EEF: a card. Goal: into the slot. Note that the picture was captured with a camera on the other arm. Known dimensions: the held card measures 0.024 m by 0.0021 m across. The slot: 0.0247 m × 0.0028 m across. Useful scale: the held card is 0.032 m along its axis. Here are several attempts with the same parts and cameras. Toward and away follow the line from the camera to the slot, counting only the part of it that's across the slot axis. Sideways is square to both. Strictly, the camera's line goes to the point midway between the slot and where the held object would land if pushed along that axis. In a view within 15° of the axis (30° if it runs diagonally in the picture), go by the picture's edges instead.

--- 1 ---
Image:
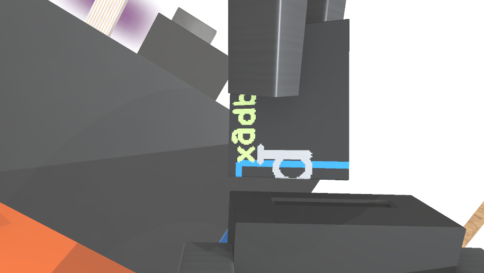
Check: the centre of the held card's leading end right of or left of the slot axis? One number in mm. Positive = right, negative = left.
-10
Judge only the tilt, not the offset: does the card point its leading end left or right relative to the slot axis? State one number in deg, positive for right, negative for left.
5.7
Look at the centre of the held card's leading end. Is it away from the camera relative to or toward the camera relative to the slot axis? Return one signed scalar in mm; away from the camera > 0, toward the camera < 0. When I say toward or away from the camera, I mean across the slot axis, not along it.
-4
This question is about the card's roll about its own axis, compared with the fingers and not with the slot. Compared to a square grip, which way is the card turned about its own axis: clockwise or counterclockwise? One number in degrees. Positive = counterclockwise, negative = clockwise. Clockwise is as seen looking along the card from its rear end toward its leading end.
24.2
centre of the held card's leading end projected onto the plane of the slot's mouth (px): (283, 201)
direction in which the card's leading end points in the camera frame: [-0.03, 1.00, -0.07]
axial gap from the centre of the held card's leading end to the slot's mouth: 5 mm

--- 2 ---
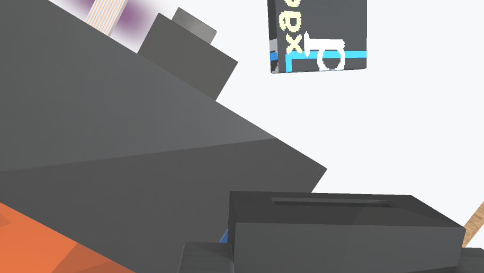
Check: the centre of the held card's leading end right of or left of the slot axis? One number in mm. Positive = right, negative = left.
-5
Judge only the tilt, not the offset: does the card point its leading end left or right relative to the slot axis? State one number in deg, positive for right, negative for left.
7.7
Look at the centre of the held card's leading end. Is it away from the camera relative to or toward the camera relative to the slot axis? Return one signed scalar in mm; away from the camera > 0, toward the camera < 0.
0
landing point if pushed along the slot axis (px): (307, 197)
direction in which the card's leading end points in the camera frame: [0.08, 0.98, 0.17]
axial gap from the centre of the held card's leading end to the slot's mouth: 27 mm

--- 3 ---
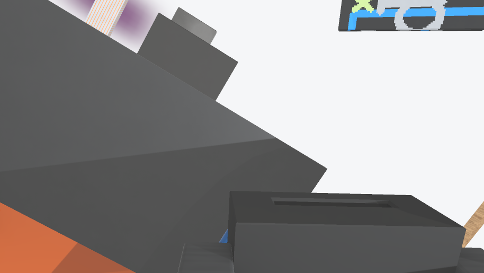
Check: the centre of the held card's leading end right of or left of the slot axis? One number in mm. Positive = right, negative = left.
8
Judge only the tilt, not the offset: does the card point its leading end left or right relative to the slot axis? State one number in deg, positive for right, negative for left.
-0.2
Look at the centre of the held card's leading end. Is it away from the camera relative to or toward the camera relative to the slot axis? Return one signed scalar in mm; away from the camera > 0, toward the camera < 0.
5
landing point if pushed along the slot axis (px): (376, 201)
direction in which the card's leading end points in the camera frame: [-0.04, 0.97, 0.25]
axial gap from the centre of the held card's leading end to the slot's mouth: 34 mm

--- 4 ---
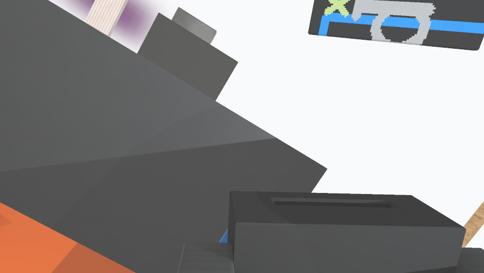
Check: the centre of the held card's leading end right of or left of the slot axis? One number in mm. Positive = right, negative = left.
5
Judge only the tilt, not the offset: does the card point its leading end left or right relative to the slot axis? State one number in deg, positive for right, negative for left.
-6.3
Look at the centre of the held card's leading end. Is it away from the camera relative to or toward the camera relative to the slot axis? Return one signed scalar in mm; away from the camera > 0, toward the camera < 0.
-7
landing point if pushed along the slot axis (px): (356, 221)
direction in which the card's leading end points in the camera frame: [-0.10, 0.93, 0.36]
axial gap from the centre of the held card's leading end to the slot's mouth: 31 mm
